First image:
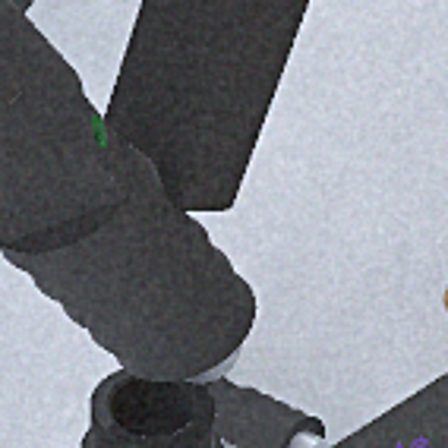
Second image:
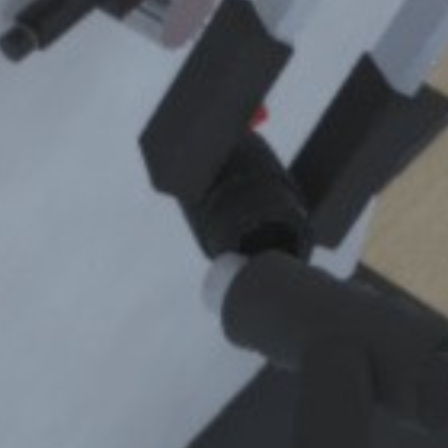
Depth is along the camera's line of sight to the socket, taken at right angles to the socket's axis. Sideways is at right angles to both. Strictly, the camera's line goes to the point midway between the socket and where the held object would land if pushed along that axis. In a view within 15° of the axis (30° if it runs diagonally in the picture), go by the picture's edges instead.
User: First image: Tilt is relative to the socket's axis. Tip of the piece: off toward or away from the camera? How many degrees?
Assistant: Away, 23°
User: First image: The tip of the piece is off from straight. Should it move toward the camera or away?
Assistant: toward
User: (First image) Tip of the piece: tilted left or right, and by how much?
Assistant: Right by 23°
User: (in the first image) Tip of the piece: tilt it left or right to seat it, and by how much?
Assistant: Left by 23°
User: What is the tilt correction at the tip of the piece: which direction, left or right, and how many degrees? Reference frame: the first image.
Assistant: Left, 23°
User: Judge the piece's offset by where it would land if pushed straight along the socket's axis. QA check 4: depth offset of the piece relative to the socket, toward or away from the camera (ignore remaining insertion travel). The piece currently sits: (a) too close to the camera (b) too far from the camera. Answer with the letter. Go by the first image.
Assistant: b
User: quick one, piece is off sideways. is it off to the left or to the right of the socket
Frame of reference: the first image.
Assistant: to the right
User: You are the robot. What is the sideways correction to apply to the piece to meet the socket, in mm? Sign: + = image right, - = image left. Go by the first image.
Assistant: -6.2 mm
